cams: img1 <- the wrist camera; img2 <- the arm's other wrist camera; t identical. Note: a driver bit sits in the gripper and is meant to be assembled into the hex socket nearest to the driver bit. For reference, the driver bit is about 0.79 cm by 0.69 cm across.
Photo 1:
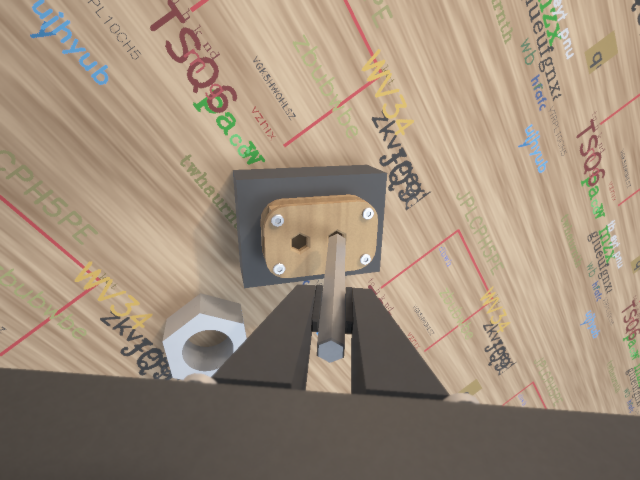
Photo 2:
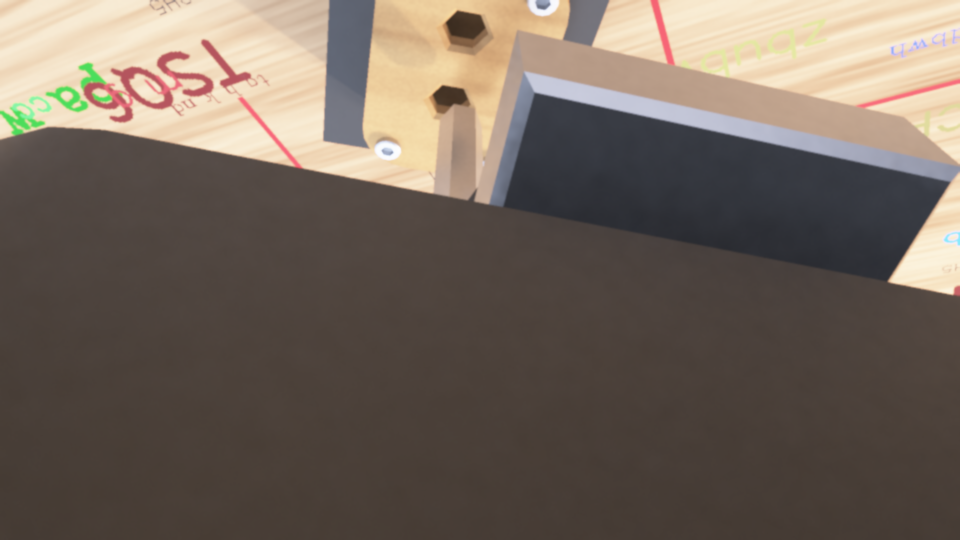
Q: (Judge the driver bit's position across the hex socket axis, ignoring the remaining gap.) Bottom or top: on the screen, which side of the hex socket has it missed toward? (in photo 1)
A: top
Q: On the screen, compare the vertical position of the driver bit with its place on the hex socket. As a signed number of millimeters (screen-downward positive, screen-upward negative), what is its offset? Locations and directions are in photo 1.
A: -2.1 mm
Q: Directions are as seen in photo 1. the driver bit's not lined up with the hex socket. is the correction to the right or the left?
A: to the right
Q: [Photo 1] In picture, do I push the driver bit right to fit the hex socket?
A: Yes
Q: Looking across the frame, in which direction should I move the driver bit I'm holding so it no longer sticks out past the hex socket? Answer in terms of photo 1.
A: To the right.
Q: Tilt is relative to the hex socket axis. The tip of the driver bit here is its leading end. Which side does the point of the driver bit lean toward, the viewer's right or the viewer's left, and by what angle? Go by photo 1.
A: The viewer's right, 20°
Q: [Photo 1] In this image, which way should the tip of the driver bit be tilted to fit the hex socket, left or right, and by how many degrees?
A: Left, 20 degrees
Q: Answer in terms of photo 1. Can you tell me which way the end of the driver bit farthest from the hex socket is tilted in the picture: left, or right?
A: Left
